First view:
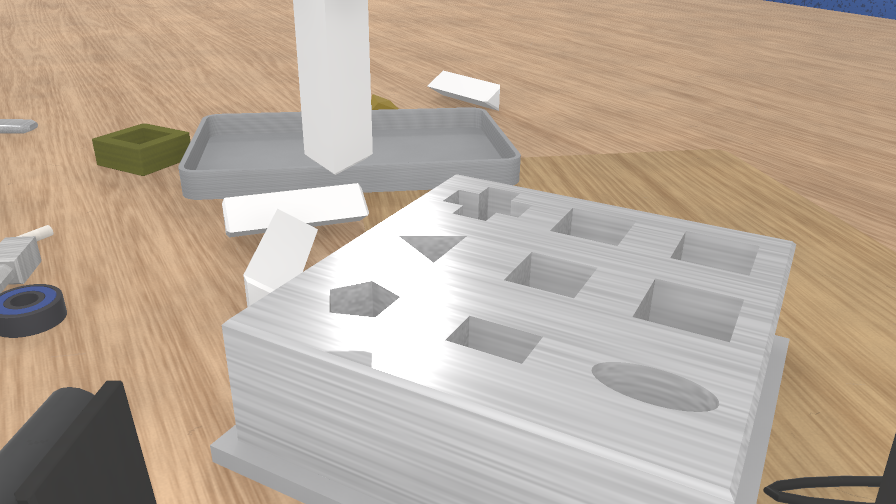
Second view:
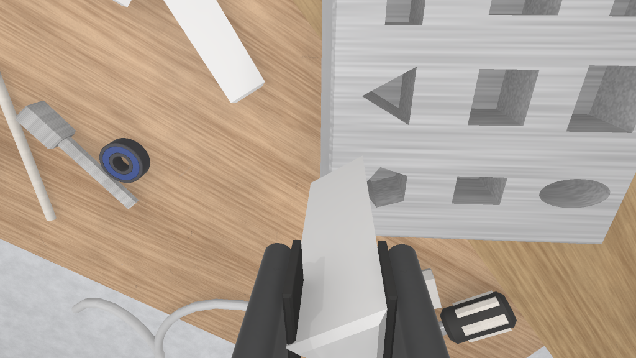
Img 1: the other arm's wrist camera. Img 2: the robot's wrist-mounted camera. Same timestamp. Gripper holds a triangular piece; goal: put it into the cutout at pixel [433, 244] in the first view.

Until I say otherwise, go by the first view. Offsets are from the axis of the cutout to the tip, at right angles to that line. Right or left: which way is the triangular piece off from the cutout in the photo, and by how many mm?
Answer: Left, 26.2 mm
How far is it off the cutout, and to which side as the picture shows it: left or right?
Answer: 26.2 mm to the left
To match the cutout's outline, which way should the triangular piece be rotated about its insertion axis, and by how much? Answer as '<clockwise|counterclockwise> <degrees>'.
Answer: clockwise 2
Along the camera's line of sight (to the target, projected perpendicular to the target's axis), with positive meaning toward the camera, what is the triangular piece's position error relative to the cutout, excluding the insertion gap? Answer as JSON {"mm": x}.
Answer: {"mm": 7.4}
